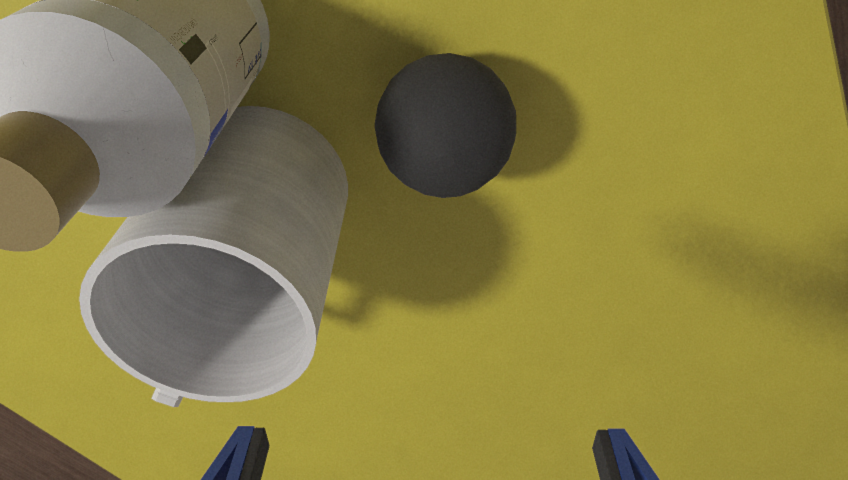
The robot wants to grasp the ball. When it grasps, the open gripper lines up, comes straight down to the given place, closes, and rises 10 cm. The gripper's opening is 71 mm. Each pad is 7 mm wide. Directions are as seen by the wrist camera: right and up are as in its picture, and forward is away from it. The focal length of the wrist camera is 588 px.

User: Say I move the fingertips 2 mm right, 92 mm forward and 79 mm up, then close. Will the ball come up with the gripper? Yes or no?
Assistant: No

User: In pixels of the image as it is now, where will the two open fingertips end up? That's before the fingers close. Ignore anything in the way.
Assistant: [339, 142] and [529, 142]

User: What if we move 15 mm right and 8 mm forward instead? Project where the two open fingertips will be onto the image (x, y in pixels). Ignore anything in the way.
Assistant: [341, 423] and [647, 425]

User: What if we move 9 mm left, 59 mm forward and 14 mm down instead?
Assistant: [289, 419] and [512, 420]

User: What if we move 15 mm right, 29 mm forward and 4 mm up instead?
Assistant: [353, 385] and [619, 387]
